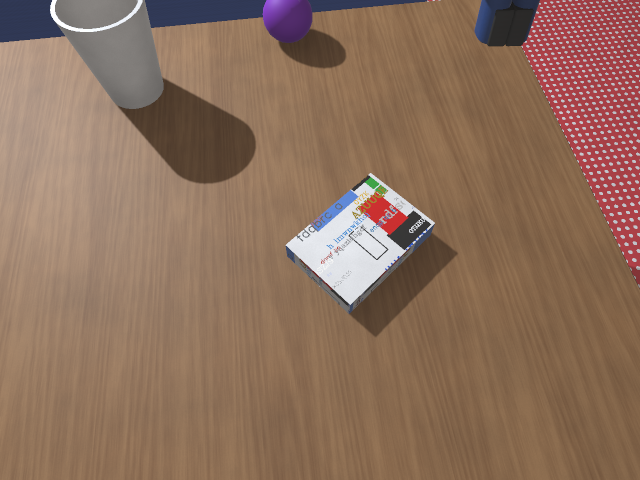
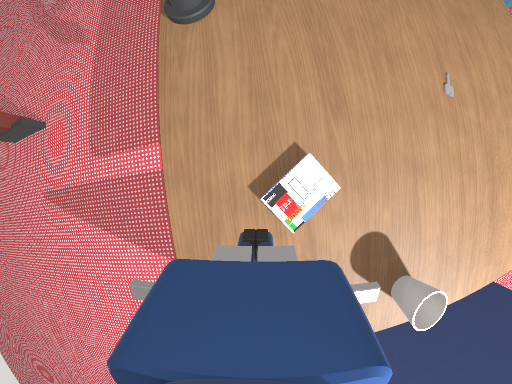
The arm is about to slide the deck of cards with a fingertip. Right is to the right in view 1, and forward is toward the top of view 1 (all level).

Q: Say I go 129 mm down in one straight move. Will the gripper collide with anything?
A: No
